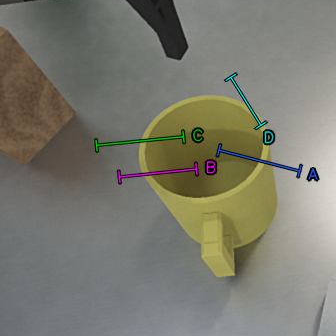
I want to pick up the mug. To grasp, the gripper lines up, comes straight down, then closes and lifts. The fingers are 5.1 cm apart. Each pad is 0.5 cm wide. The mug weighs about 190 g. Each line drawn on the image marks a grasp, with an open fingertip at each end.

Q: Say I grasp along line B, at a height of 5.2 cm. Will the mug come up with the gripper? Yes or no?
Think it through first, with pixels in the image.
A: Open fingertips: [119, 177] and [196, 169]
Way in: clear.
The fingers overlap it by 2.4 cm from their tips.
Width at the pads: 0.2 cm
Once gripped, the pads press on it head-on.
Weight: about 190 g
Center of mass: [219, 189], 3.8 cm horizontally from the middle of where it's gripped
The pads can hold that.
Answer: Yes
